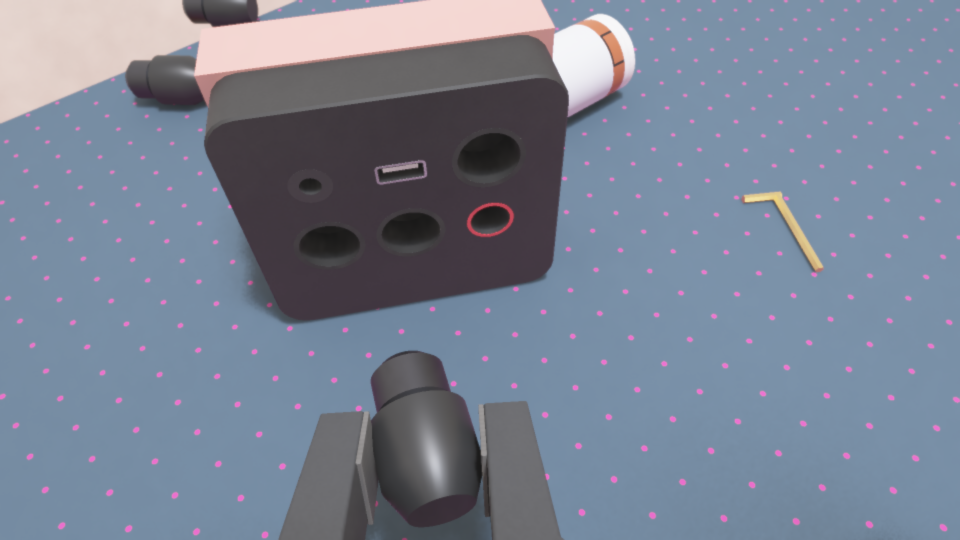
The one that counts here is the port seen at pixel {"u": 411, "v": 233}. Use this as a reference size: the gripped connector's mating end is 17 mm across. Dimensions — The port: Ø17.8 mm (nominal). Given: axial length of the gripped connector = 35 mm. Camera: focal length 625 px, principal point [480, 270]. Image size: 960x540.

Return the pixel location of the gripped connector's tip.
[404, 365]
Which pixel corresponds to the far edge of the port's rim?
[413, 252]
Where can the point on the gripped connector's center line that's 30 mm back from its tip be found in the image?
[436, 487]
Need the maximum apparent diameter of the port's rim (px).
59 px
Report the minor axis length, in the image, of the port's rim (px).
40 px
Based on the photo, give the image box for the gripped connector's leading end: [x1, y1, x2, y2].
[379, 350, 429, 380]
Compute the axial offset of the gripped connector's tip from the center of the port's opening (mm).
53 mm
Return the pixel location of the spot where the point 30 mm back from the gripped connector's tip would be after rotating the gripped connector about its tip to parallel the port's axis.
[423, 492]
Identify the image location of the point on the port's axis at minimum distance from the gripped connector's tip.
[438, 386]
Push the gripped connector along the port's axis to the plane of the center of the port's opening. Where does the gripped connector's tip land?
[382, 207]
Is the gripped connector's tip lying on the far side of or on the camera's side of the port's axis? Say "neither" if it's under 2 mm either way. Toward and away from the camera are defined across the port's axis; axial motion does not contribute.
camera's side
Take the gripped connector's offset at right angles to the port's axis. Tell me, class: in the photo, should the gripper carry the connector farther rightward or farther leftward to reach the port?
It should carry it farther rightward.
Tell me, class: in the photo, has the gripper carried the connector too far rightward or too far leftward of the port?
It has carried it too far leftward.
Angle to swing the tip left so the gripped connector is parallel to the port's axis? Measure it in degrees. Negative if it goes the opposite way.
-5.3
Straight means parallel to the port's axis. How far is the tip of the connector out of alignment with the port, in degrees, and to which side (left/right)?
5.3 degrees, left
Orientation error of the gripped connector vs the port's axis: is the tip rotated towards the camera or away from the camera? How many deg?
away, 1.2°
